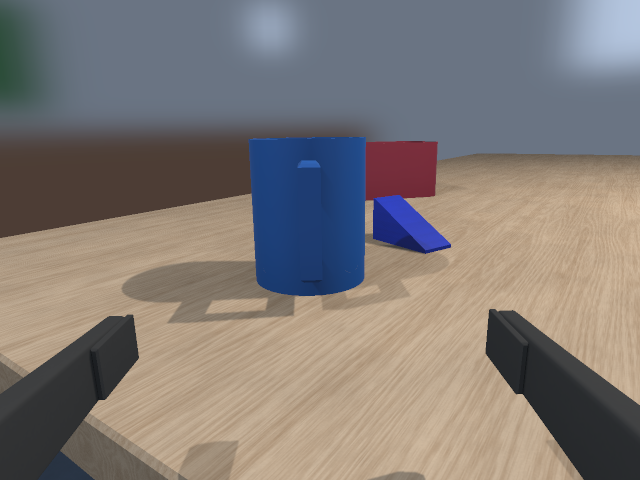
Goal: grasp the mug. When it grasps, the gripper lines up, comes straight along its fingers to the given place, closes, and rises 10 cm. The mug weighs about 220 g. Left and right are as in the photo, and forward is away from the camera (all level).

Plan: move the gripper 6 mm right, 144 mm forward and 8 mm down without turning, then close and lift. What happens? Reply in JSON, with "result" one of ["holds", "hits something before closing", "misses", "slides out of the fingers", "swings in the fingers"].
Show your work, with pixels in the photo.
Open fingertips: (242, 241) and (407, 238)
Their height above the table: 33 mm
Way in: clear.
The fingers overlap it by 38 mm from their tips.
Width at the pads: 11 mm
Once gripped, the pads press on it head-on.
Weight: about 220 g
Center of mass: (309, 220)
The pads can hold that.
Answer: {"result": "holds"}

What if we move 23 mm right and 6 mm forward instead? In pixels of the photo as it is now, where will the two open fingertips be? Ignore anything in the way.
(220, 325) and (554, 320)
